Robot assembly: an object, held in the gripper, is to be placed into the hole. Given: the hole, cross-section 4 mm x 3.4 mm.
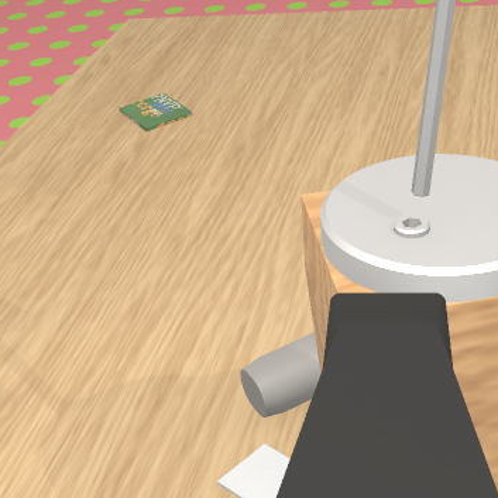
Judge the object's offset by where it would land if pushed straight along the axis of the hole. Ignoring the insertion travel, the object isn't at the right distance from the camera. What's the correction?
Bring it closer to the camera.
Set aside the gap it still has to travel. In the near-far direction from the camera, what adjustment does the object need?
Move it nearer the camera.
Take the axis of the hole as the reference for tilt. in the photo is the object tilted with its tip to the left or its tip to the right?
left
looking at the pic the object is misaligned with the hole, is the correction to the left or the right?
to the left
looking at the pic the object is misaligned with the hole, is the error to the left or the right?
to the right
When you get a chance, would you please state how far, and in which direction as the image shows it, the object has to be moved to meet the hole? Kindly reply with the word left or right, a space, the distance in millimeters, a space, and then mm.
left 1.6 mm
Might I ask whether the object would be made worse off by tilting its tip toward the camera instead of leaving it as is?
Yes
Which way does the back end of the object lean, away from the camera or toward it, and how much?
Away from the camera, 9 degrees.
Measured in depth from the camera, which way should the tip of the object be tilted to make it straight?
Away from the camera
